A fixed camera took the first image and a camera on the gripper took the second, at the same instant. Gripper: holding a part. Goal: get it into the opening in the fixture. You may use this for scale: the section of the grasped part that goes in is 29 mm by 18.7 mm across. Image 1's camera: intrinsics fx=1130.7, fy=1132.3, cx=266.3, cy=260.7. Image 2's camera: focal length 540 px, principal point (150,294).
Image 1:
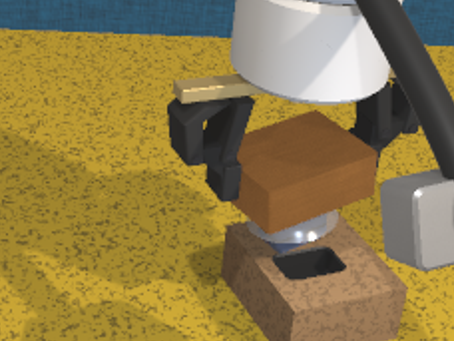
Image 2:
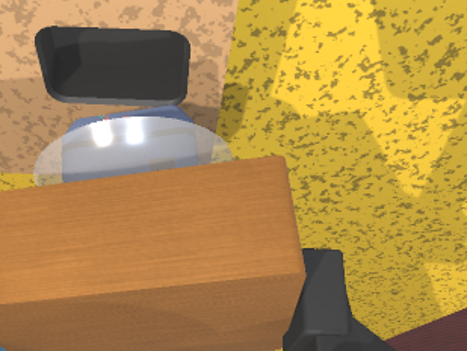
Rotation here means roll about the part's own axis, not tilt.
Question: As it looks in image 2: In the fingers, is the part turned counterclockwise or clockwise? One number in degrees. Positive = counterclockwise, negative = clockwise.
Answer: 8
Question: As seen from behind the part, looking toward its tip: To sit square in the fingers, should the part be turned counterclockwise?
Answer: no
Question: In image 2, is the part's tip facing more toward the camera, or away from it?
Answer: away
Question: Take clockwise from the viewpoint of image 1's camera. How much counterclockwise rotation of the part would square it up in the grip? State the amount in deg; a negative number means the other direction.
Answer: -8
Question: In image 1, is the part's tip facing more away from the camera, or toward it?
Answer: away
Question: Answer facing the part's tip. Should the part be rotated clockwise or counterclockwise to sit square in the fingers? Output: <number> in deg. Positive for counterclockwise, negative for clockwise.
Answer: 8
